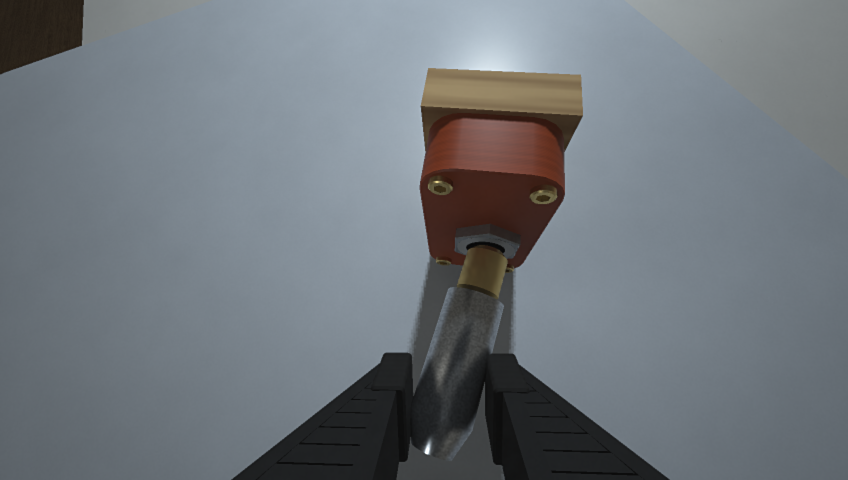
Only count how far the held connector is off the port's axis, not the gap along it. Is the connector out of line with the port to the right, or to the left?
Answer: right
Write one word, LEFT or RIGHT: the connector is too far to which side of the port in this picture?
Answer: RIGHT
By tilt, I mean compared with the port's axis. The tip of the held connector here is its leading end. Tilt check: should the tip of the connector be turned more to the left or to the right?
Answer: left
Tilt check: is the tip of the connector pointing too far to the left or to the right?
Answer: right
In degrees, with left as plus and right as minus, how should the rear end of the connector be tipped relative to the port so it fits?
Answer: -11°
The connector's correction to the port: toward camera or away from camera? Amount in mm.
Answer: Away from camera, 7.9 mm.
